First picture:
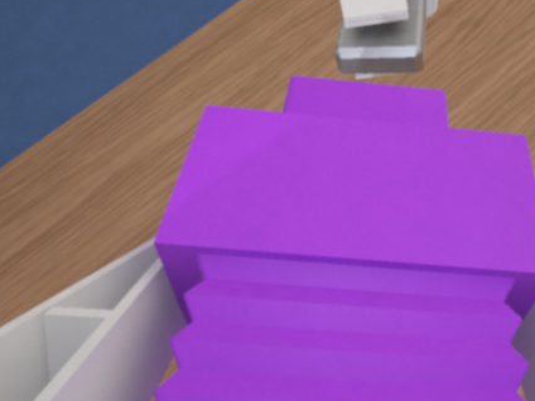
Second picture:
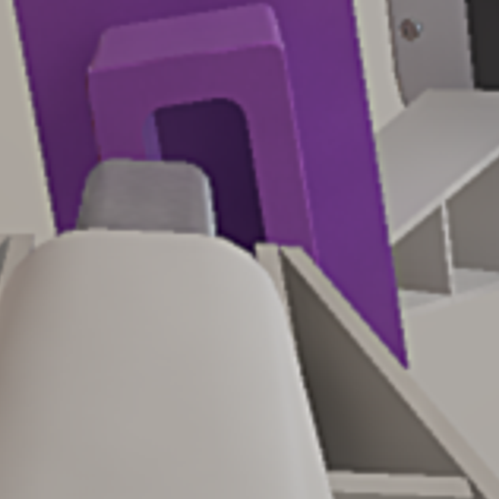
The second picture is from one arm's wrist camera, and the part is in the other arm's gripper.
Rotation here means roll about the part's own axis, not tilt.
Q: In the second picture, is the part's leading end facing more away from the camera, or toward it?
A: Toward
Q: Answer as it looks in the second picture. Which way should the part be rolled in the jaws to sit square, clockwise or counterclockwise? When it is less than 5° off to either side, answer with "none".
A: none
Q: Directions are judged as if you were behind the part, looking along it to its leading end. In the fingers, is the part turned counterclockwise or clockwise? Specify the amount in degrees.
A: Clockwise, 2°
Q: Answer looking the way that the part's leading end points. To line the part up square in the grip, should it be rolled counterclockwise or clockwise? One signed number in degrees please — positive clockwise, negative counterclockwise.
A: -2
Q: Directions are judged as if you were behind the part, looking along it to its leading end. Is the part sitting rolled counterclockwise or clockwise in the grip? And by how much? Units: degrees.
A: Clockwise, 2°
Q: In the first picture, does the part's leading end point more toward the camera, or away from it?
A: Away
